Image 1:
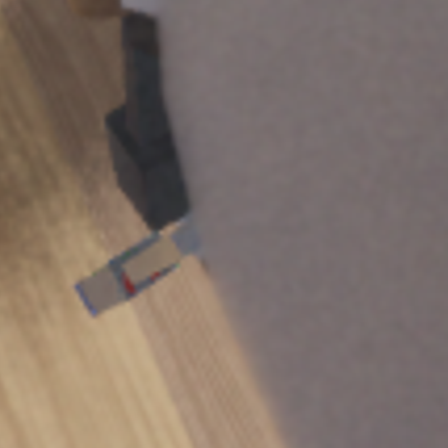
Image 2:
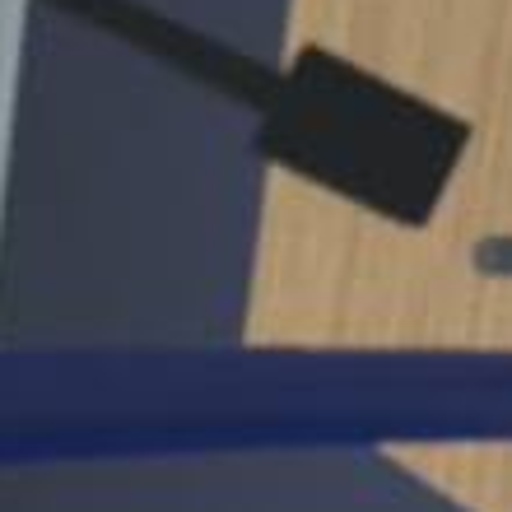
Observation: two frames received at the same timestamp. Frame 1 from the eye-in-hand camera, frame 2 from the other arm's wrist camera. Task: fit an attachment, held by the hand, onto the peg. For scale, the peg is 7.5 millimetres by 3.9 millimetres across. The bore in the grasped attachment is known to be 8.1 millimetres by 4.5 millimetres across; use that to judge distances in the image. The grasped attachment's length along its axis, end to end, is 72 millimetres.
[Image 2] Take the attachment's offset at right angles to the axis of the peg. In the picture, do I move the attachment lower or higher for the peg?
Move it lower in the picture.

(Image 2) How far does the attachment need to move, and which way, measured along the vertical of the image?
7.5 mm toward the bottom

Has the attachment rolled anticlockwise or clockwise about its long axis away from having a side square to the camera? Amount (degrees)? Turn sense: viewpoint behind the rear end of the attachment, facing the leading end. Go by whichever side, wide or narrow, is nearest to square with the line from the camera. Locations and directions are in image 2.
5° anticlockwise

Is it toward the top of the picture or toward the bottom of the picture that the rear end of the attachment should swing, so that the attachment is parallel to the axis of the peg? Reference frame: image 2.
down

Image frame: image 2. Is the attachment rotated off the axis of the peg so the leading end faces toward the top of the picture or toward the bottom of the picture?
down
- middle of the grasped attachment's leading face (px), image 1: (175, 182)
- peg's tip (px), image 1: (198, 231)
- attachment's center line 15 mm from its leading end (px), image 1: (168, 125)
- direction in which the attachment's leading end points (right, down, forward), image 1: [0.07, 0.66, 0.74]
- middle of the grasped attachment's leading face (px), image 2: (437, 178)
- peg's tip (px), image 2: (477, 256)
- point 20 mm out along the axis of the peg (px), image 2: (262, 256)
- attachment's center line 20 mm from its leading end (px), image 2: (241, 80)
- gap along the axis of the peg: 3.9 mm
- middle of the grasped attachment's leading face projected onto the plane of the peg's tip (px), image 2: (478, 179)
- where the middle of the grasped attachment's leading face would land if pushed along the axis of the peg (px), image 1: (171, 186)

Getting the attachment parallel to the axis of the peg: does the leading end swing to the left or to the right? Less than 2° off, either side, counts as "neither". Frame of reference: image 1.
left

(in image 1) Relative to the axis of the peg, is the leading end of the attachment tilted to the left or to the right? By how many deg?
12° right
